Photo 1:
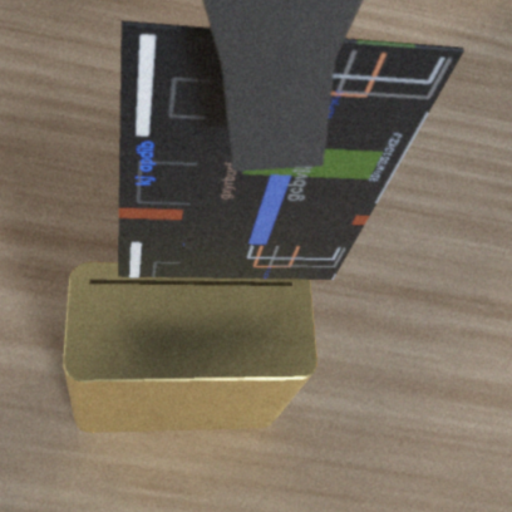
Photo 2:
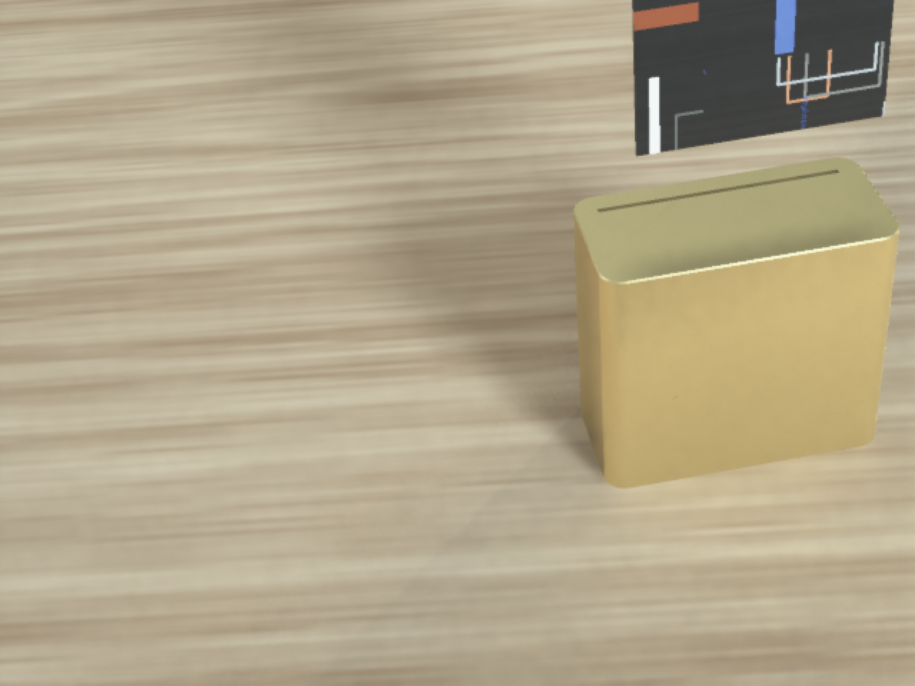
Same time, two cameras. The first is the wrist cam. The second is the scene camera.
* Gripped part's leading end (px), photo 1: (228, 277)
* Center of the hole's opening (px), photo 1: (193, 282)
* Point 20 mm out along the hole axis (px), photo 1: (200, 251)
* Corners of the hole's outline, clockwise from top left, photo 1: (93, 279), (288, 281), (288, 286), (93, 284)
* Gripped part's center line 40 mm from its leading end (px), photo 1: (253, 192)
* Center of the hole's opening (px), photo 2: (718, 190)
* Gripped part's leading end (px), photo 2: (760, 135)
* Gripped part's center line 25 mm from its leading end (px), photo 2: (764, 27)
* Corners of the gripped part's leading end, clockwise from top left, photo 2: (641, 153), (876, 115), (878, 117), (642, 155)
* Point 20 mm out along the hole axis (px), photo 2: (721, 112)
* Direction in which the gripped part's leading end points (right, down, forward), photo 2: [0.09, 0.80, 0.60]
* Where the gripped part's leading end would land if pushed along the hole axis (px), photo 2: (757, 197)
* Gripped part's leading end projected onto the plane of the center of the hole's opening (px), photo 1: (220, 300)

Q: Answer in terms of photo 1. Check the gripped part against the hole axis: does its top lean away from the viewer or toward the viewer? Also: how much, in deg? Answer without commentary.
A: Away, 3 degrees

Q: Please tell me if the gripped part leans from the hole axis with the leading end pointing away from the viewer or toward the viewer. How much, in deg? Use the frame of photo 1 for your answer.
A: Toward, 3 degrees

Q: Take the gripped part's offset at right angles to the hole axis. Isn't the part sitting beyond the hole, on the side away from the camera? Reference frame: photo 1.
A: No

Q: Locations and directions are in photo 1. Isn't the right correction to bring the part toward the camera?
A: No

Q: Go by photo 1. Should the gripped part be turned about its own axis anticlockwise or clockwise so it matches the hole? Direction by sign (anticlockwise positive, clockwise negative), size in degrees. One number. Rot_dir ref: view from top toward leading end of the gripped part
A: 0

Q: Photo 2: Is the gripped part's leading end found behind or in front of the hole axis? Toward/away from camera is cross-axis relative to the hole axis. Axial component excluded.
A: In front
